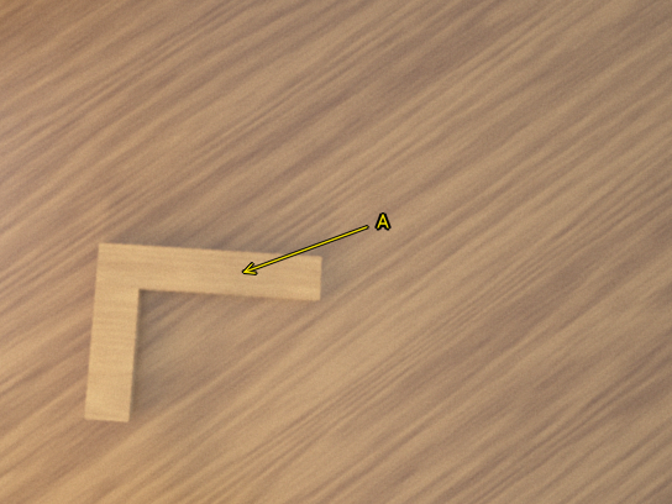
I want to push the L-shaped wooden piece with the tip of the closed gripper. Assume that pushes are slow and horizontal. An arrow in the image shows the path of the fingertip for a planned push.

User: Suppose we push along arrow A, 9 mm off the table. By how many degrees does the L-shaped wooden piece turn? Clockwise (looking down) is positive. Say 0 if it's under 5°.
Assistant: 14
